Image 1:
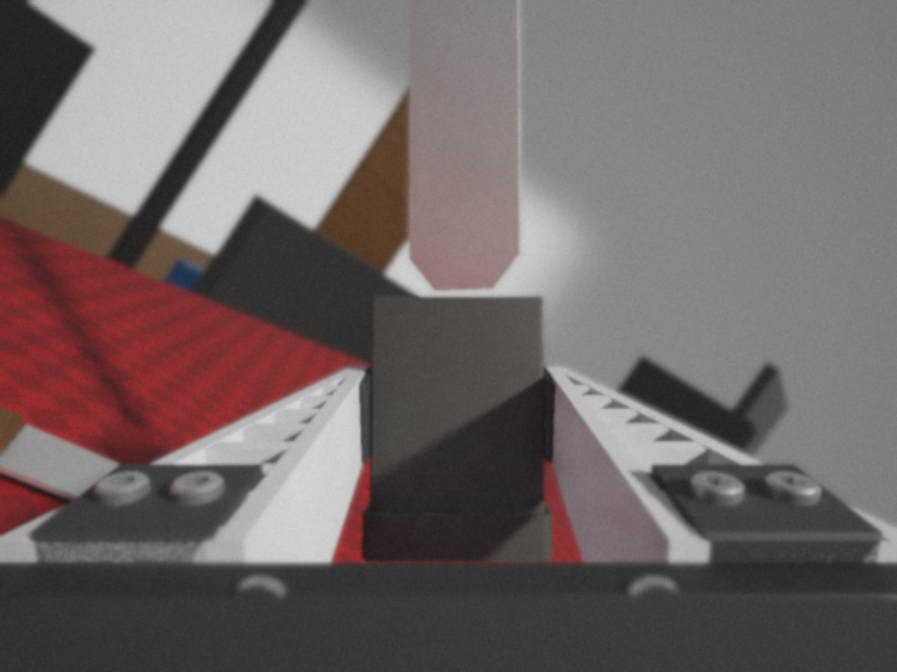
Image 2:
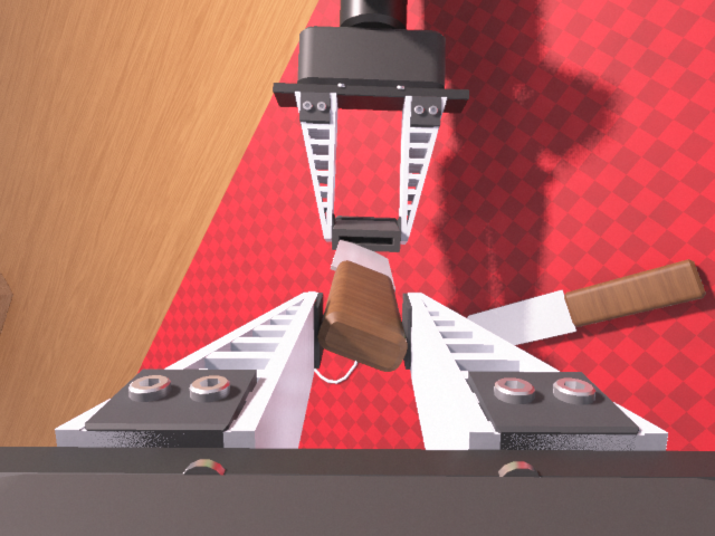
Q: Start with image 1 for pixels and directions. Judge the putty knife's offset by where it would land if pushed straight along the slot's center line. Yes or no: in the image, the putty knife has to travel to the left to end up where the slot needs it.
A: Yes

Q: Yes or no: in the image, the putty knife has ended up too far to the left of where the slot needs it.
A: No

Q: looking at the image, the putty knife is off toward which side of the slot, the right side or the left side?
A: the right side

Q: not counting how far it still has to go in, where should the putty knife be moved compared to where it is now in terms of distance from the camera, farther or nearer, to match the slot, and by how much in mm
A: nearer, 3.8 mm

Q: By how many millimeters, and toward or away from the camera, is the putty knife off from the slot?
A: 3.8 mm away from the camera.
